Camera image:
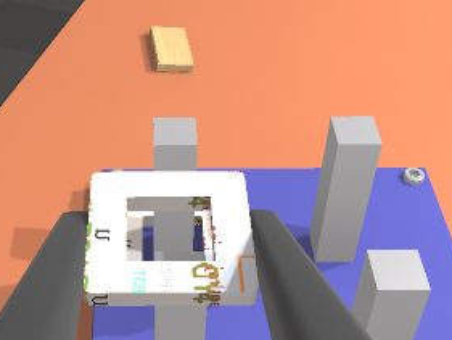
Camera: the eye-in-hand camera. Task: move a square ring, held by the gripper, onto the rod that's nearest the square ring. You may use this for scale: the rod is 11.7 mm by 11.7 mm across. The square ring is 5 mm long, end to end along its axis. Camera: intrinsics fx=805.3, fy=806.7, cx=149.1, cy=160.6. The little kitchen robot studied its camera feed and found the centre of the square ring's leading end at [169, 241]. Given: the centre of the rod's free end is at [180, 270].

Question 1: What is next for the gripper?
Move the square ring 2.7 mm right. Then slide it straight on.
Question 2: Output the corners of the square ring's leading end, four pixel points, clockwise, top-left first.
[92, 186], [242, 185], [257, 306], [84, 307]
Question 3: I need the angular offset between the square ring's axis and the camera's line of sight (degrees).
42
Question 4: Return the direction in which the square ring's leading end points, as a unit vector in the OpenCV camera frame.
[0.01, 0.74, 0.67]
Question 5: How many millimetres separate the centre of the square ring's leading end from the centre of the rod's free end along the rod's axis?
7.8 mm
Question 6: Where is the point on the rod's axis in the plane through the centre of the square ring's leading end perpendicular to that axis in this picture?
[181, 247]
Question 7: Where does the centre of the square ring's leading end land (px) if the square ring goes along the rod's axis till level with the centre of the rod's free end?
[168, 264]
